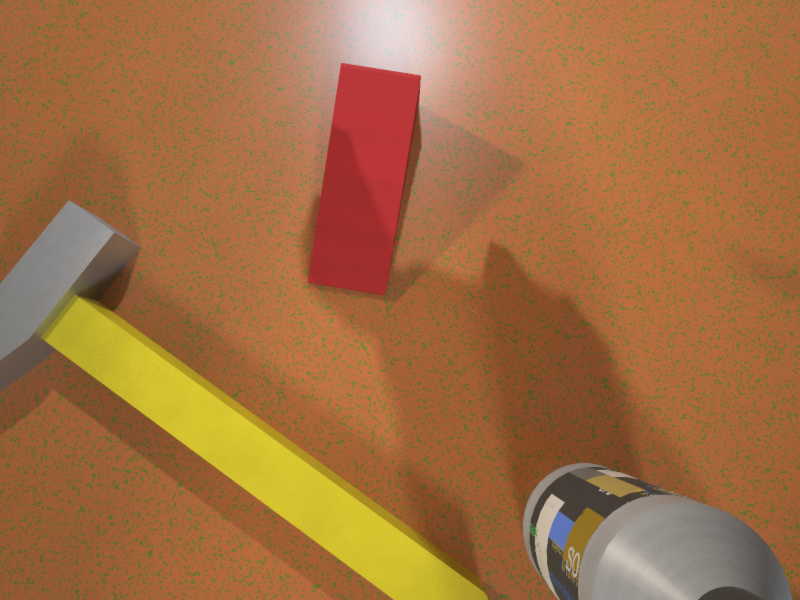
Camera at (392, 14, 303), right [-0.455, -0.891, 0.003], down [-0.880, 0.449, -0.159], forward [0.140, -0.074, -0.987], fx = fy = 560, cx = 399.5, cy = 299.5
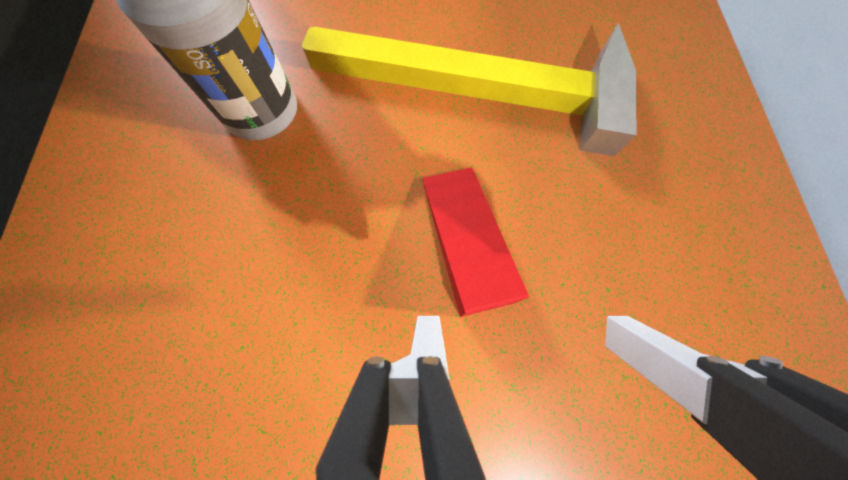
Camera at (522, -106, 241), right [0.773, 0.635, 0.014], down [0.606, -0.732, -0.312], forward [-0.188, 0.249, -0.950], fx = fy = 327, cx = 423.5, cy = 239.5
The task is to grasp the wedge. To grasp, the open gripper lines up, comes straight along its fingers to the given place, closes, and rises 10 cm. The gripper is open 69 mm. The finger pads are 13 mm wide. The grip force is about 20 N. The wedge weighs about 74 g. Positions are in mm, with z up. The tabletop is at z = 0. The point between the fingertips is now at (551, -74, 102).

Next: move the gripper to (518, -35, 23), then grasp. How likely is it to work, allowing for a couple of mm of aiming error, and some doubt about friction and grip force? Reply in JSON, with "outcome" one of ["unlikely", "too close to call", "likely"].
{"outcome": "too close to call"}

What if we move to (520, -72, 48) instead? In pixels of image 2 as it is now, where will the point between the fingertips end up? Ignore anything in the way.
(452, 298)

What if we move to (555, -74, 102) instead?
(529, 336)
